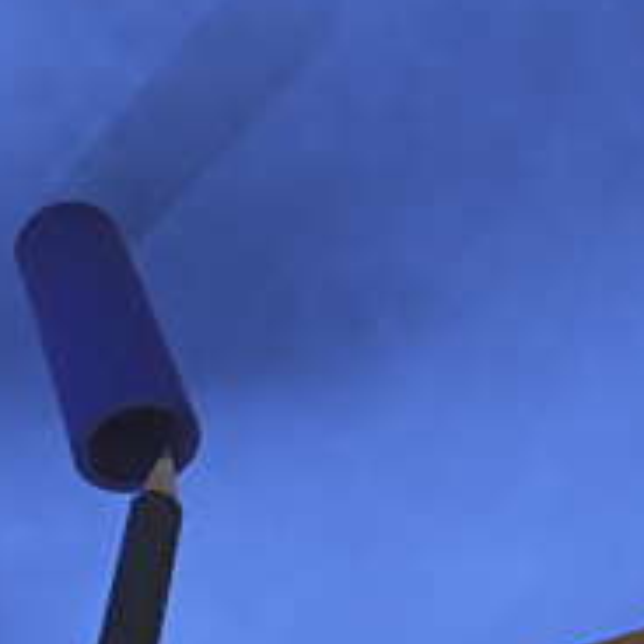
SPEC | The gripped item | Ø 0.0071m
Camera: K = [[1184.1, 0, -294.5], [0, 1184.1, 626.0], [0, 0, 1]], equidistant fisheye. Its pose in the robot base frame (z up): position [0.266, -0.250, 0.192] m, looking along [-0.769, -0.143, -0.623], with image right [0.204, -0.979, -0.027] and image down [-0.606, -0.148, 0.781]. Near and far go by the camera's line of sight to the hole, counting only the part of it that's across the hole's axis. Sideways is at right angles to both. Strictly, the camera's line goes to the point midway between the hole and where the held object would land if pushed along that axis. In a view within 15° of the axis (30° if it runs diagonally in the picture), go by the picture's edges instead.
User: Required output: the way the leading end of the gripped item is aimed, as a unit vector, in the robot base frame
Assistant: [0.06, -0.36, -0.93]
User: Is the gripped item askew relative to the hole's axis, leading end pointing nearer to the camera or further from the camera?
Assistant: Further
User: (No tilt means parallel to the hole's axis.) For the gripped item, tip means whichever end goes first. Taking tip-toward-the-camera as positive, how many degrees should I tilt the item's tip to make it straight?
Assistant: 12 degrees
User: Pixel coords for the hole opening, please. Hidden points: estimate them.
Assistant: x=137, y=446
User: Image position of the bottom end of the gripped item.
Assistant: x=168, y=449
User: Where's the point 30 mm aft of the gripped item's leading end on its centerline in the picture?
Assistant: x=137, y=602
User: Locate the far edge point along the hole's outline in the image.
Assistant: x=148, y=480
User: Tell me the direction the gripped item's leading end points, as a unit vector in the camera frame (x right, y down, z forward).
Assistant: [0.39, -0.71, 0.58]
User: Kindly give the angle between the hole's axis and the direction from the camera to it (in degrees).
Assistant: 46 degrees
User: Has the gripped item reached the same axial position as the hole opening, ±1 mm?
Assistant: Yes
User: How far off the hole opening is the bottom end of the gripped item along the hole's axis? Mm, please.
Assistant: 0 mm
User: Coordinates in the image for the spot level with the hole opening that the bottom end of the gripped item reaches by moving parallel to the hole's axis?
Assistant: x=167, y=447
